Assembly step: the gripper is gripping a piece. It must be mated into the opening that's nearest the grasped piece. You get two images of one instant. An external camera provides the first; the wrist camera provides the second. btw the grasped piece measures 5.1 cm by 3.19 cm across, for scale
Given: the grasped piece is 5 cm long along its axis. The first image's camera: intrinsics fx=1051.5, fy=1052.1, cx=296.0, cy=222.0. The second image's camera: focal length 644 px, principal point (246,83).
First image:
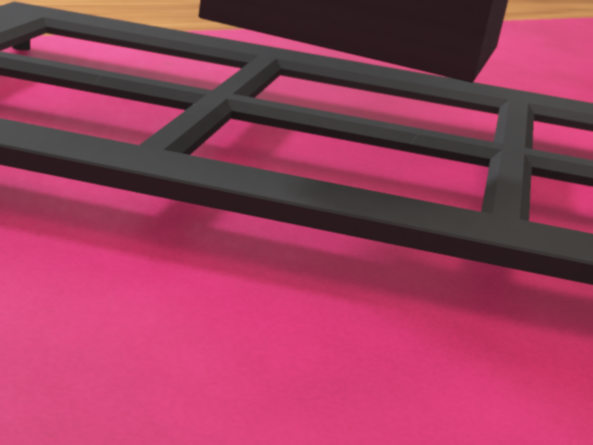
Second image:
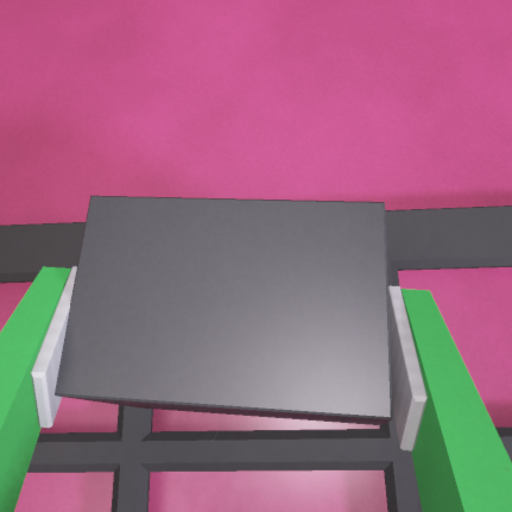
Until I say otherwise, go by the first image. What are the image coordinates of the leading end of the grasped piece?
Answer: (353,34)

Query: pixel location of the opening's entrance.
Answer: (344,149)

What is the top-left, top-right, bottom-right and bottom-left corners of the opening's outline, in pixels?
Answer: (176,148), (232,102), (492,150), (482,208)

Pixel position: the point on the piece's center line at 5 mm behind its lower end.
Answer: (358,8)

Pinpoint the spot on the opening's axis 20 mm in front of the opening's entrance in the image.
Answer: (359,50)

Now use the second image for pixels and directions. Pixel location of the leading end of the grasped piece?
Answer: (260,337)

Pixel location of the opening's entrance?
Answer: (261,347)

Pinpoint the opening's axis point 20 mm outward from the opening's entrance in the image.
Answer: (255,338)

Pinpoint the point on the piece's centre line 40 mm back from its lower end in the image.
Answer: (233,305)

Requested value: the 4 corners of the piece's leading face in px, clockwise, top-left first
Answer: (160,261), (373,269), (377,425), (141,408)

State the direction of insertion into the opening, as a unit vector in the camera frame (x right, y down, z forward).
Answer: [0.09, 0.46, 0.88]

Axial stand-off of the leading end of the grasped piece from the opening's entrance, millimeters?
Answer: 22.8 mm

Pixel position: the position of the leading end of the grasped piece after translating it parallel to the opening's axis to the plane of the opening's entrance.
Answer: (267,346)

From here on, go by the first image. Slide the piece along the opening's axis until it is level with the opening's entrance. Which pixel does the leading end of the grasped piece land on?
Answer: (337,148)

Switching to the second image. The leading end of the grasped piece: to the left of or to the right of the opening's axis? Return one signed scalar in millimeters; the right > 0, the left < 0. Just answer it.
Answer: +1.5

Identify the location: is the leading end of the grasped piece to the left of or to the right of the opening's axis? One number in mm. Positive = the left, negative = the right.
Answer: -1.5

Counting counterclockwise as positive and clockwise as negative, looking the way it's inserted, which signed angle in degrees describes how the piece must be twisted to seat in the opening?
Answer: 4°

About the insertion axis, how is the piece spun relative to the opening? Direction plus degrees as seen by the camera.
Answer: CW 4°

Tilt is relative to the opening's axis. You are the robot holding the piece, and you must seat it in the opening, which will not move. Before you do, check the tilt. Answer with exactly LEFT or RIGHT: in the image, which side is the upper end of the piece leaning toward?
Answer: LEFT

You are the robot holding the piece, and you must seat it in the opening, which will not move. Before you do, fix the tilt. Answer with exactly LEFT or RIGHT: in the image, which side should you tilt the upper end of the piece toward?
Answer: RIGHT

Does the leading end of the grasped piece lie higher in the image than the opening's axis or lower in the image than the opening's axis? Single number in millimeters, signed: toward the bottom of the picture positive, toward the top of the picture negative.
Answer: -0.1

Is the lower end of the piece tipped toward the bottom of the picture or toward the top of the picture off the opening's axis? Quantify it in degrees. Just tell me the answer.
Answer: Down, 1 degree

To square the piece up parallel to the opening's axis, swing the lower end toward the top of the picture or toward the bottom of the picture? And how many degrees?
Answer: Up, 1 degree

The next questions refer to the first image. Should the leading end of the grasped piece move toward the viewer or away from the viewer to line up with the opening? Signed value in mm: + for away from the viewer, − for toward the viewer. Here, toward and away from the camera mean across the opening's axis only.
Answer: -0.2

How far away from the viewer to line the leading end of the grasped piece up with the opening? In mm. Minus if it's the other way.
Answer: -0.2
